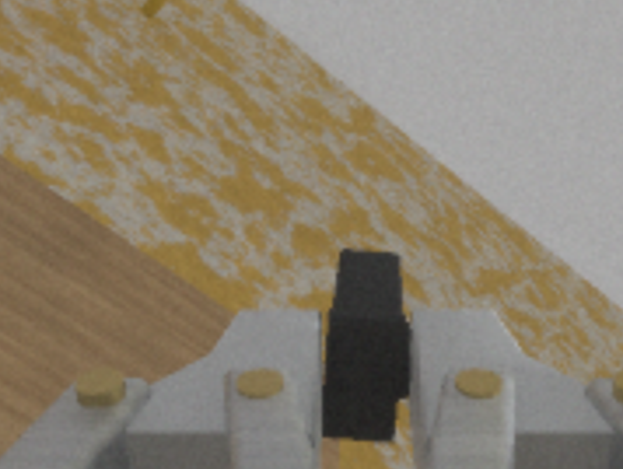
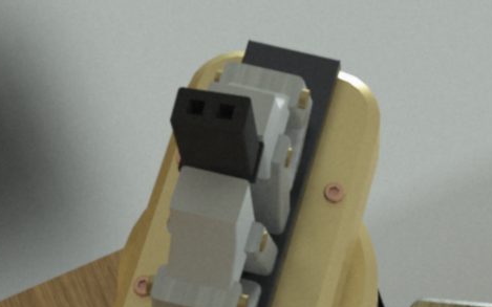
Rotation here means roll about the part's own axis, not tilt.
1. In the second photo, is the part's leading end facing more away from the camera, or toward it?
Toward
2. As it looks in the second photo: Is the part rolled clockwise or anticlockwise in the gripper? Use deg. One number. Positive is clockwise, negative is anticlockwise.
-4
